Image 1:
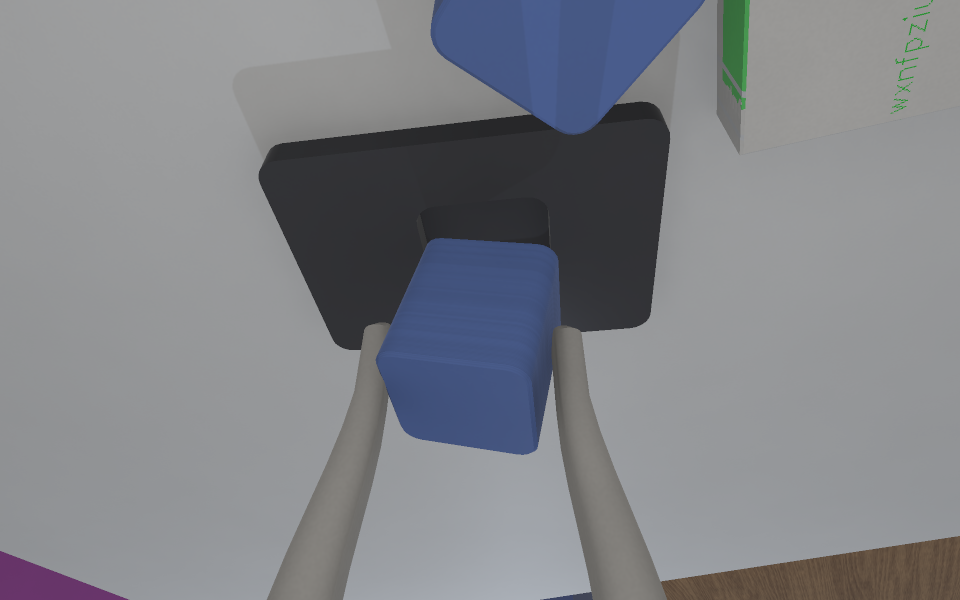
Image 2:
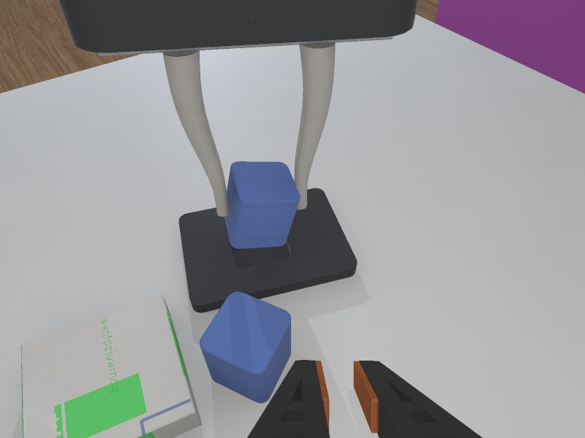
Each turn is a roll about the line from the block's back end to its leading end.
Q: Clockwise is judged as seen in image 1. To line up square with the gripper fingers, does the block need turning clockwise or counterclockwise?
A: Clockwise
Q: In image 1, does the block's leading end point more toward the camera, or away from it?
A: Away
